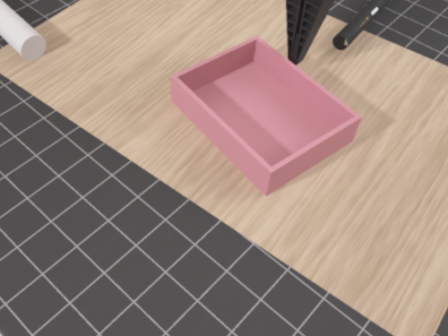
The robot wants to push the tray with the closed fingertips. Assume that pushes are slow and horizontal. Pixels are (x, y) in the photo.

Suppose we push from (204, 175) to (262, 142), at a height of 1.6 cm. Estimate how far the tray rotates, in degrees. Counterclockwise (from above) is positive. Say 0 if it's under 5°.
15
